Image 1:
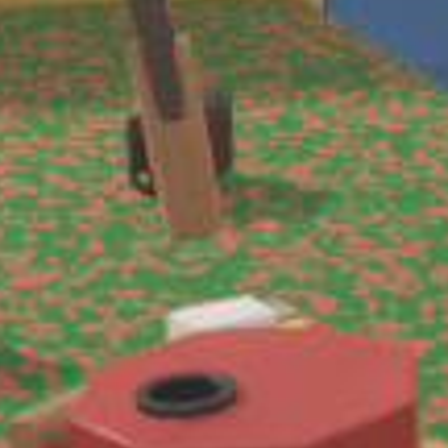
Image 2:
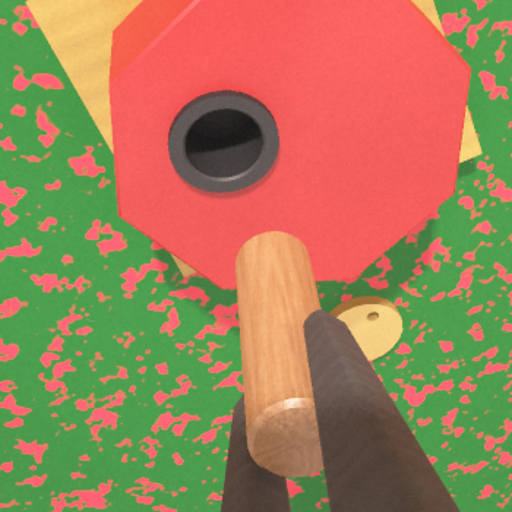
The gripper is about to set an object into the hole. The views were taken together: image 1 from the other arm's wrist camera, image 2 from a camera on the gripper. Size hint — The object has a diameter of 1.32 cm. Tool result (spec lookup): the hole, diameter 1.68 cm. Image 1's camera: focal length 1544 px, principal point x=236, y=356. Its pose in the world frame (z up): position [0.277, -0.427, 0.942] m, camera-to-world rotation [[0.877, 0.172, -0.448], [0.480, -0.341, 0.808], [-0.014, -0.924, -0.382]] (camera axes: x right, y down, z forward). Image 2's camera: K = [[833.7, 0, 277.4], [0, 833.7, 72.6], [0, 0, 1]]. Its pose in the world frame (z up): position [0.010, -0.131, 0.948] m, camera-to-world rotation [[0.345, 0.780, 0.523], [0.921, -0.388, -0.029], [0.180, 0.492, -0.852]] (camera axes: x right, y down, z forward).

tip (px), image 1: x=196, y=232
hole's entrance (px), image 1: x=185, y=388
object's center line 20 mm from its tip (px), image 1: x=178, y=143
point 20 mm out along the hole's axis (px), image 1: x=176, y=305
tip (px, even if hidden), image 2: x=272, y=261
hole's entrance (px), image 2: x=224, y=145
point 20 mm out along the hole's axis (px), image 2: x=234, y=197
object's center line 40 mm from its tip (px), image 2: x=296, y=429
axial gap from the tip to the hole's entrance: 36.0 mm
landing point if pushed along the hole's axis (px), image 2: x=248, y=157
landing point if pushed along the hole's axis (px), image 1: x=212, y=385
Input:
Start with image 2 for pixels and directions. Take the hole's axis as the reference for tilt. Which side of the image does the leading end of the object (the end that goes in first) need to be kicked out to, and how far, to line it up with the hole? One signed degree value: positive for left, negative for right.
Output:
2.8°
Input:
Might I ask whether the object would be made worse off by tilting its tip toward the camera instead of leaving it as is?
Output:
No
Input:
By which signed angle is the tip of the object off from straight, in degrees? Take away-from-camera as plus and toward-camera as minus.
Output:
+5.6°
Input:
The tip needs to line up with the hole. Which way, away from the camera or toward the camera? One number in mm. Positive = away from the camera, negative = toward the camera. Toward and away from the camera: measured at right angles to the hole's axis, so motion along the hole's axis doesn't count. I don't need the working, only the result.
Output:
-4.1
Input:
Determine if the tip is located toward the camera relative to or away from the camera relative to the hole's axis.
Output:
away
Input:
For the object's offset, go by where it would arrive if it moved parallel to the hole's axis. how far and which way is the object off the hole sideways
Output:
4.5 mm right
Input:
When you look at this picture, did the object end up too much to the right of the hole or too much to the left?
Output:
right
